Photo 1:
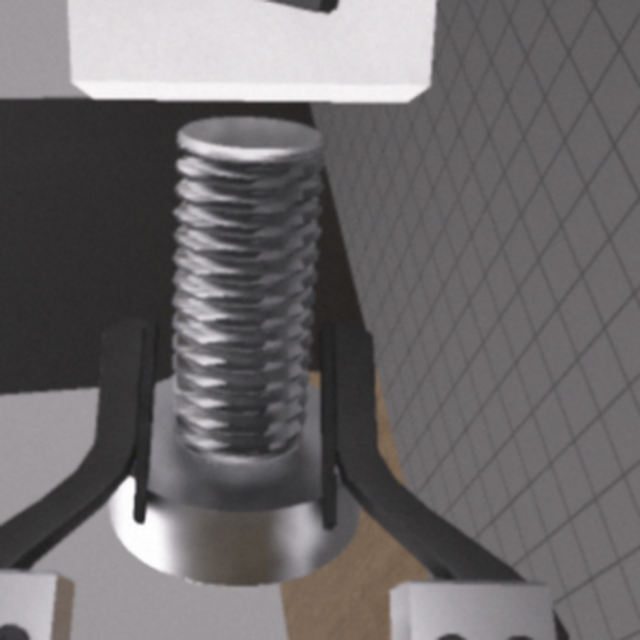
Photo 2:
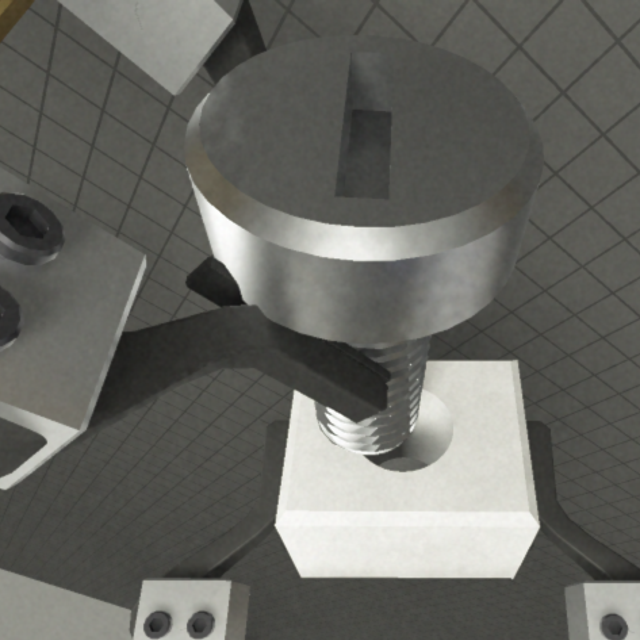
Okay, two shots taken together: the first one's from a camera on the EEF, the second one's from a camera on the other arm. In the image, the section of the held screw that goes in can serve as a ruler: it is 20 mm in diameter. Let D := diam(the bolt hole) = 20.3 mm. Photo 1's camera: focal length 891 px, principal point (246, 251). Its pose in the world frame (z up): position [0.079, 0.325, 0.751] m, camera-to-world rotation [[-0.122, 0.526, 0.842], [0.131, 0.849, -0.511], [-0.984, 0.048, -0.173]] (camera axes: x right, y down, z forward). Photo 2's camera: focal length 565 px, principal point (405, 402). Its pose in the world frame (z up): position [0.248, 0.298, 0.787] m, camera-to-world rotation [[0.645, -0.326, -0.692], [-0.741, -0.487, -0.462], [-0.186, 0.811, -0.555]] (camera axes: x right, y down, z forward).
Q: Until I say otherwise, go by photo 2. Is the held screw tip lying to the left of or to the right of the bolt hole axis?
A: Left

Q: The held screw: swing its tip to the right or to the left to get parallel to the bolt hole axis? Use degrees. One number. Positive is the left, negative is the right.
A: -3.1

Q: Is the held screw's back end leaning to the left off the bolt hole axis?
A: No

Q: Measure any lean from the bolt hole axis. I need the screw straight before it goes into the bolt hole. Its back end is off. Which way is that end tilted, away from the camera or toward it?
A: Toward the camera.

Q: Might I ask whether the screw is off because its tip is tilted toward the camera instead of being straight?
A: No
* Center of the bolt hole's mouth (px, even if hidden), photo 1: (254, 78)
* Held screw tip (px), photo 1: (251, 132)
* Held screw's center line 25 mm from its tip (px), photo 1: (243, 307)
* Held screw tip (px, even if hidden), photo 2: (367, 411)
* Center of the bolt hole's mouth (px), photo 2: (403, 426)
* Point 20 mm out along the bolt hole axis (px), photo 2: (402, 366)
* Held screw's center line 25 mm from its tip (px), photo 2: (367, 327)
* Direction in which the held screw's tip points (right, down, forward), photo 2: [-0.06, 0.53, 0.84]
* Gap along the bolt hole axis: 6.2 mm
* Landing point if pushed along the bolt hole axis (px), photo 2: (369, 428)
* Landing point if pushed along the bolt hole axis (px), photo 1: (252, 84)

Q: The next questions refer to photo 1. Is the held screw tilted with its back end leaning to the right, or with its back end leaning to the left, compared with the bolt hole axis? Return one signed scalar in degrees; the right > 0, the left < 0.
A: -1.8

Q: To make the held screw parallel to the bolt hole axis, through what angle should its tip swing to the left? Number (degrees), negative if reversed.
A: 1.8
